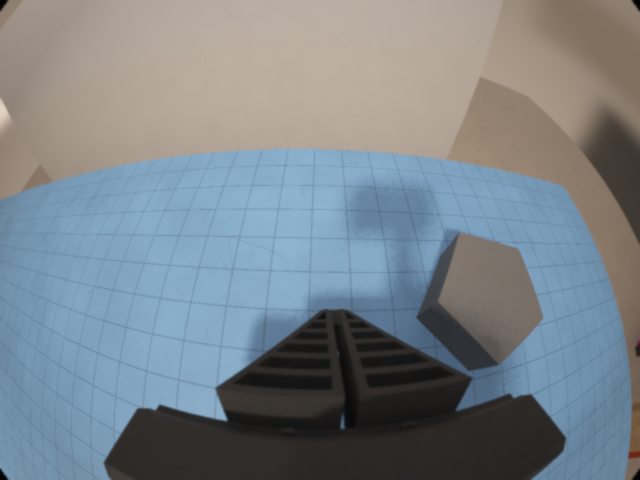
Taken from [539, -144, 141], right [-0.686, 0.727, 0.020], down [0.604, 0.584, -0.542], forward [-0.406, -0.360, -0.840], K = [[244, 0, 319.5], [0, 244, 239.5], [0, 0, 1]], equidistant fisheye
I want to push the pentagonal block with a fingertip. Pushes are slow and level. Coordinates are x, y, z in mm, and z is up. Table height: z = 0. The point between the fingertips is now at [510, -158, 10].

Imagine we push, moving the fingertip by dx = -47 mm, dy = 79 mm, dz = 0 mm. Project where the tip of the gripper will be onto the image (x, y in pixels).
[479, 343]

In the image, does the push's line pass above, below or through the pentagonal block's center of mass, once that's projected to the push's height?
Below it

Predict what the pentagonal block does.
It slides, and turns counterclockwise by about 25° (seen from above).
